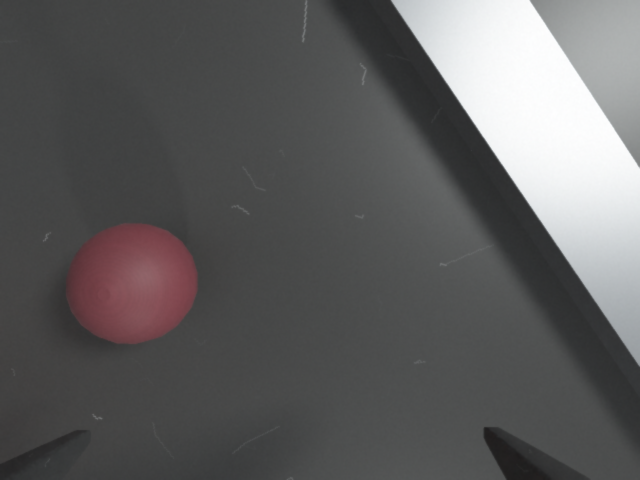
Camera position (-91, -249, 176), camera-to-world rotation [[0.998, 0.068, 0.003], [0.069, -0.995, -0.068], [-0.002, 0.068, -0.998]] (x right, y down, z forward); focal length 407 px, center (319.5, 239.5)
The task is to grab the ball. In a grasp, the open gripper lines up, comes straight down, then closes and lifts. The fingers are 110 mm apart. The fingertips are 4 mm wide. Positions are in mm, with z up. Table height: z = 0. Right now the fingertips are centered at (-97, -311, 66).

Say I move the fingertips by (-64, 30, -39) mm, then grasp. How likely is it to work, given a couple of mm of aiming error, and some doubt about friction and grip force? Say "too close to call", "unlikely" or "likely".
likely
